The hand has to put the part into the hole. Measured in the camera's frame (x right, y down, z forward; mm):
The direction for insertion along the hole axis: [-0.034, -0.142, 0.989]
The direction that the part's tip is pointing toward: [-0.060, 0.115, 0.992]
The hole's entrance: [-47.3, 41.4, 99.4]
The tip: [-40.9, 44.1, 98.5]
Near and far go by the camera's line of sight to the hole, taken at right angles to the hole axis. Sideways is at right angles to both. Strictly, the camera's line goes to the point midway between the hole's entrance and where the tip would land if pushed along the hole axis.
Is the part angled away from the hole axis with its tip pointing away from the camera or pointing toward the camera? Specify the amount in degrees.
away, 13°
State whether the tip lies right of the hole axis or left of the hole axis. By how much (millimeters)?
right, 6.6 mm
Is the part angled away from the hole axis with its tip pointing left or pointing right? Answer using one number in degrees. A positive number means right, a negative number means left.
7
